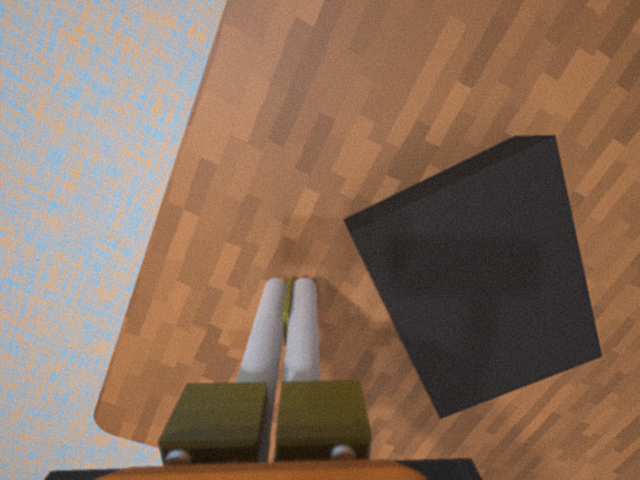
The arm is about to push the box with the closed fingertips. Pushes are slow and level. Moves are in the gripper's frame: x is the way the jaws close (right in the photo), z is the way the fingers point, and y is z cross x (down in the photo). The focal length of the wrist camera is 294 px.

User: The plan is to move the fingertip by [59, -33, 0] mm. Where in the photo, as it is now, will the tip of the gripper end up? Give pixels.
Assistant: [403, 232]

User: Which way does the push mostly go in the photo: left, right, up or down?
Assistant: right

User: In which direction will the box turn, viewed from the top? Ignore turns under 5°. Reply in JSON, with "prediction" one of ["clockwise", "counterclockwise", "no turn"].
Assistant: {"prediction": "clockwise"}

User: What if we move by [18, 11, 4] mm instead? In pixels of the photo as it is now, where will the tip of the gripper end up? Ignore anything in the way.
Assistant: [323, 303]

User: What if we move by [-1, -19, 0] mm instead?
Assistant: [287, 257]
